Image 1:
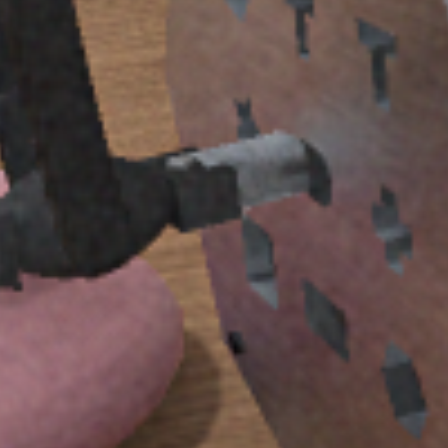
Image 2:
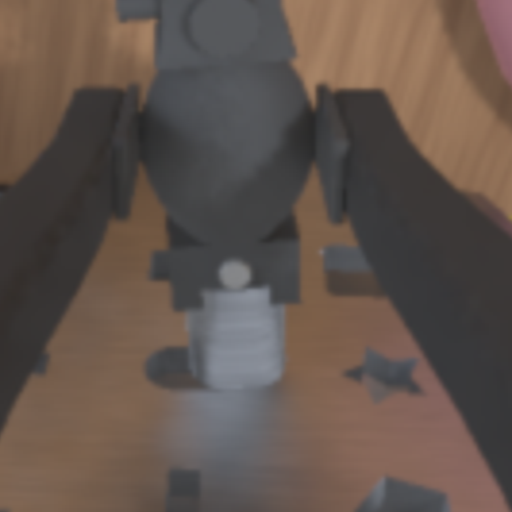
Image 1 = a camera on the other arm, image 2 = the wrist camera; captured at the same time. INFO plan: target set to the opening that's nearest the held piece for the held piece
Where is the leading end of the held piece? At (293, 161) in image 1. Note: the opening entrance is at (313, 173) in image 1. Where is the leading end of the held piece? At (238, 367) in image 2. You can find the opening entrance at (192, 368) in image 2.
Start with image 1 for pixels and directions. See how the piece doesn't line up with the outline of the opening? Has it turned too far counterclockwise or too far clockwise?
counterclockwise

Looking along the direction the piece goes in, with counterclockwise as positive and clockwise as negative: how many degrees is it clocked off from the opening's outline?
5°

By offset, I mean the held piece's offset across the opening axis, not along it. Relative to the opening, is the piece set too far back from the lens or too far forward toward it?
Too far back from the lens, 5.6 mm.

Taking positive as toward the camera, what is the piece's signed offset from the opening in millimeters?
-5.6 mm

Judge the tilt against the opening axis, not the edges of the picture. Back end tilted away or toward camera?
toward

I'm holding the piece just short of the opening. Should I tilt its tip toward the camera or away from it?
Toward the camera.

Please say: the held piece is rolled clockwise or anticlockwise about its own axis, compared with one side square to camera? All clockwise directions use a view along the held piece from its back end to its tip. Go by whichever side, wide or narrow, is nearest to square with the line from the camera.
Clockwise

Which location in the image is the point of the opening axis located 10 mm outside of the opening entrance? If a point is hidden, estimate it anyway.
(251, 188)

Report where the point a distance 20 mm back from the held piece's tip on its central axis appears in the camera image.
(172, 192)

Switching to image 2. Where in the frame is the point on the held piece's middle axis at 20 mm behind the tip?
(232, 241)

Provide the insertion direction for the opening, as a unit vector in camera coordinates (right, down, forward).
[0.04, 0.85, 0.52]

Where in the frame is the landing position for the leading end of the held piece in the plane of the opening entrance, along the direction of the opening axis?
(238, 369)

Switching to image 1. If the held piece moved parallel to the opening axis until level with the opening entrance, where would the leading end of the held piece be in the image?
(296, 160)
